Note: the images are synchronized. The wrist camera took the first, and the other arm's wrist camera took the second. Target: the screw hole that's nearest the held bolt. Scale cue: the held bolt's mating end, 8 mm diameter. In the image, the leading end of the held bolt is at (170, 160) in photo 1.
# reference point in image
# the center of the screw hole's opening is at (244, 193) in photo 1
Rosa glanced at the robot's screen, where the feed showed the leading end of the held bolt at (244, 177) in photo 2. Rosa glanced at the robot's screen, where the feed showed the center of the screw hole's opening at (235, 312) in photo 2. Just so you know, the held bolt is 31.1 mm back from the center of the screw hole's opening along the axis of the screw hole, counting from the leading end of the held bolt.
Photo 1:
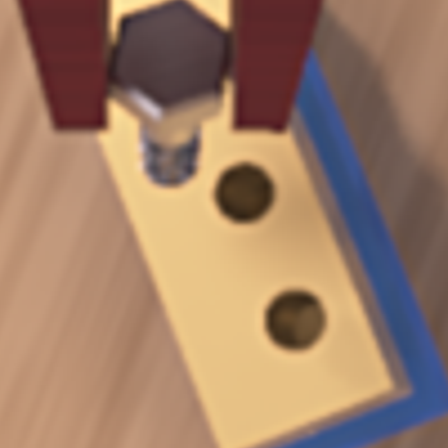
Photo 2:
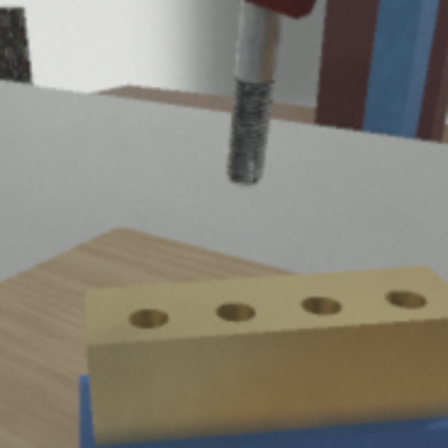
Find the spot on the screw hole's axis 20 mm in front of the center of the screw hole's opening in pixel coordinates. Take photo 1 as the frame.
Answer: (215, 173)
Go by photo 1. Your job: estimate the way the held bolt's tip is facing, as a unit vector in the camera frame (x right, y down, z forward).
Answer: [0.02, 0.12, 0.99]
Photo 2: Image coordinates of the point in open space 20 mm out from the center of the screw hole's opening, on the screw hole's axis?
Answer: (238, 232)
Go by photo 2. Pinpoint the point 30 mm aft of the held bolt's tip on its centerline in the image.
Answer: (260, 33)
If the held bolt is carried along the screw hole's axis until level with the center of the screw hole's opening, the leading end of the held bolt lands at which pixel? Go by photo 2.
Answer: (238, 304)
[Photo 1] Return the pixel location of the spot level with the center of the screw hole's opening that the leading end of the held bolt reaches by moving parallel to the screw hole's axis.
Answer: (220, 192)
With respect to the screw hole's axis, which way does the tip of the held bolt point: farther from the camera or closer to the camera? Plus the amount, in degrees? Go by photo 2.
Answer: farther, 14°
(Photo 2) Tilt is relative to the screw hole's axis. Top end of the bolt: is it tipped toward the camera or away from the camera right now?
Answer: toward
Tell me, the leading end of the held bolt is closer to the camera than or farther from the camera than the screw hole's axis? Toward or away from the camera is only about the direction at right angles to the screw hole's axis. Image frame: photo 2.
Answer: farther
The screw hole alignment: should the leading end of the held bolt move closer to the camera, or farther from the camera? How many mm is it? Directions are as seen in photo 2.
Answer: closer, 3.6 mm
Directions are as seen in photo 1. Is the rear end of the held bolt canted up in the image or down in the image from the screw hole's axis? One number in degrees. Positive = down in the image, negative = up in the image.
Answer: -5
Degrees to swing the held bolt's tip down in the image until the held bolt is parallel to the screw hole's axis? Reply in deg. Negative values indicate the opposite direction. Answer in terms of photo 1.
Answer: -5
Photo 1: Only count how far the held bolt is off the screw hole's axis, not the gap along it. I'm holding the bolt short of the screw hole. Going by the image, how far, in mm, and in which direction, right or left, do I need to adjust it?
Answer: 3.7 mm, right
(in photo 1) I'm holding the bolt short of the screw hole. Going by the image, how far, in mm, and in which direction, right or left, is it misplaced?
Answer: 3.7 mm, left
